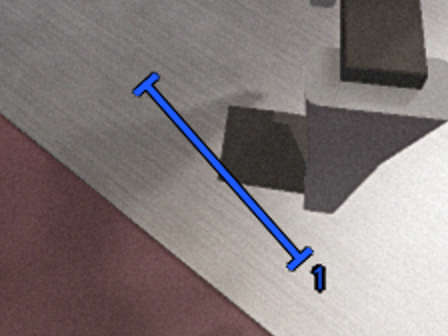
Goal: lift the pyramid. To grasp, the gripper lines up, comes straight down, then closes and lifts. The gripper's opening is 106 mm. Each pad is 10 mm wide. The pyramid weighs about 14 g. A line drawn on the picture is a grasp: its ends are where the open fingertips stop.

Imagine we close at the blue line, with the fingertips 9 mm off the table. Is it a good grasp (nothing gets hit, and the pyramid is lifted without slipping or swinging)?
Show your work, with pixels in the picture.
Open fingertips: [146, 84] and [299, 258]
Way in: clear.
Between the pads: nothing. They close 5 mm short of it.
Answer: No.
